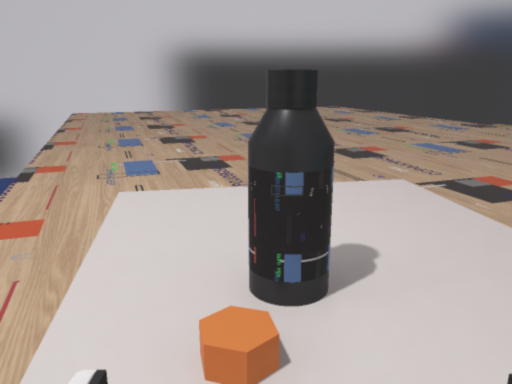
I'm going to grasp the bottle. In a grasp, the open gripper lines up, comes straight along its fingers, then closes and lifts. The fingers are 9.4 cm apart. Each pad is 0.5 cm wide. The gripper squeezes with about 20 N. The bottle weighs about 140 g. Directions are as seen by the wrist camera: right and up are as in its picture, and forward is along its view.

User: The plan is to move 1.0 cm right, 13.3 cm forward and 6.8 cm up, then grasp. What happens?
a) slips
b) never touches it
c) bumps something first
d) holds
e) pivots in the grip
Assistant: d

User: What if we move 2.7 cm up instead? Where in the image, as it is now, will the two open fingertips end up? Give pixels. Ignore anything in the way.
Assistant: (108, 263) and (506, 265)

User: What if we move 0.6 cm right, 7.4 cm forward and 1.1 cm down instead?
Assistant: (185, 326) and (415, 328)
